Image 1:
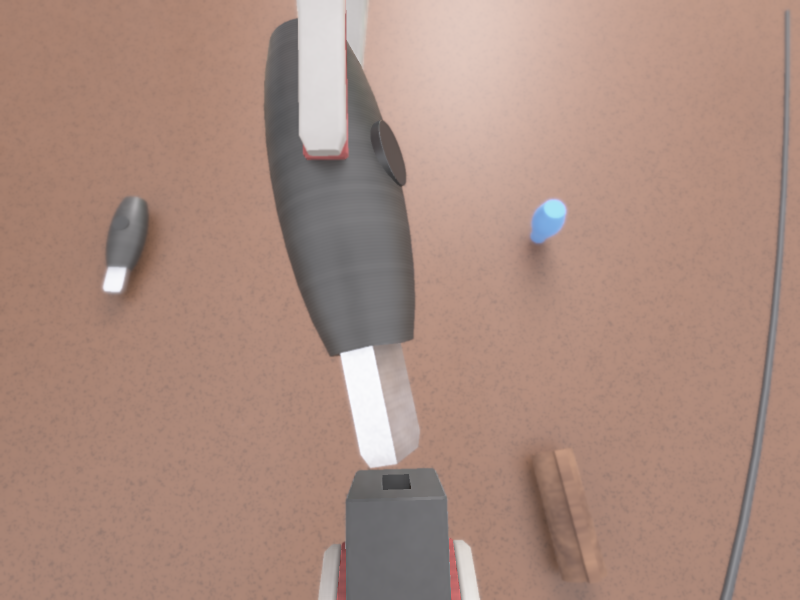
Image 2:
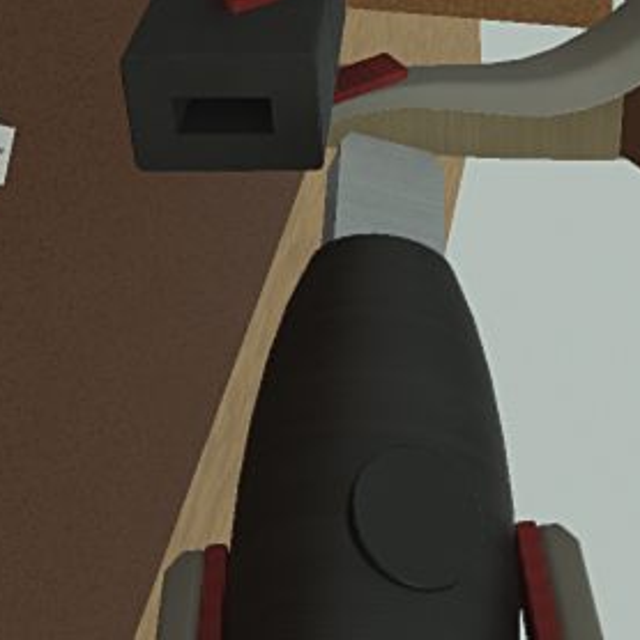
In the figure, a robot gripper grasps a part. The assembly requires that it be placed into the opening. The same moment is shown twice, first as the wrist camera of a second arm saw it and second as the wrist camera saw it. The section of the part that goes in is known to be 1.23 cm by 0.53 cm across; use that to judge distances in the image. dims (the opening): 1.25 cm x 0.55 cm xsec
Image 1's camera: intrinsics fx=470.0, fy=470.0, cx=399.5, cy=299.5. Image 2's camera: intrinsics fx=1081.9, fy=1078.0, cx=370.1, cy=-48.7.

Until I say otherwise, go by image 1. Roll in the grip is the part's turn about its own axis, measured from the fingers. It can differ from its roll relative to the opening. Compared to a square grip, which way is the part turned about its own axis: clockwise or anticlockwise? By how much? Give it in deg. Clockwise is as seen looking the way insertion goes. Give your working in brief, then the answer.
Across its leading end, its midline runs from [383, 458] to [408, 455]
Square in the fingers, that would run from [382, 460] to [409, 453]
So it's rolled about 20° clockwise
Answer: 20° clockwise
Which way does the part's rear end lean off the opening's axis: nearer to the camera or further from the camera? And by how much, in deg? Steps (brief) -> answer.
If it were straight, the part would be seen about 80° from end-on
It's seen about 80° from end-on
Its rear end leans 80 - 80 = 0°
Answer: 0°
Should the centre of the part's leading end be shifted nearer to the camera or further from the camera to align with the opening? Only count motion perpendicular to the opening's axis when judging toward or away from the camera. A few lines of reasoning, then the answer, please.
Image 1: leading end at [395, 456], opening at [395, 481]
Image 2: leading end at [385, 154], opening at [223, 116]
Let g be the gap along the axis, d the offset away from image 1's camera, and s the offset to the right in image 1
s ≈ 0.0 mm
In image 1 it looks 3.6 mm out along the axis: 0.98 g + 0.22 d = 3.6
In image 2 it looks 19.5 mm across the axis (right is positive): -0.94 d - 0.34 s = 19.5
Solving: g = 8.3 mm, d = -20.7 mm
Answer: further
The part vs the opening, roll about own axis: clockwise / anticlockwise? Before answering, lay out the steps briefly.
Across its leading end, its midline runs from [383, 458] to [408, 455]
Matched to the opening, that would run from [382, 460] to [409, 453]
So it's rolled about 21° clockwise
Answer: clockwise
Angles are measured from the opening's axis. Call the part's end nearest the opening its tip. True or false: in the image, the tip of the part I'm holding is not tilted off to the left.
True
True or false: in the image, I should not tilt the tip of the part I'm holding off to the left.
False
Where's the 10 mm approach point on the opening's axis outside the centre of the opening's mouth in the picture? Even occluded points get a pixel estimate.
[394, 429]
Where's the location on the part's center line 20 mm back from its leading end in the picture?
[369, 331]
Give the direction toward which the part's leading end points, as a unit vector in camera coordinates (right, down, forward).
[0.21, 0.97, -0.13]
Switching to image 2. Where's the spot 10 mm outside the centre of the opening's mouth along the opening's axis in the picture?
[208, 163]
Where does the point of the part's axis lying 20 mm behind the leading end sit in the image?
[381, 297]
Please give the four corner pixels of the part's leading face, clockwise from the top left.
[350, 131], [431, 152], [418, 176], [339, 155]
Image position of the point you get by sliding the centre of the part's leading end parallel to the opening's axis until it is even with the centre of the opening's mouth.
[387, 114]
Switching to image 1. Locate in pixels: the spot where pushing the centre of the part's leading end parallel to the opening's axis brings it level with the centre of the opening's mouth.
[396, 513]
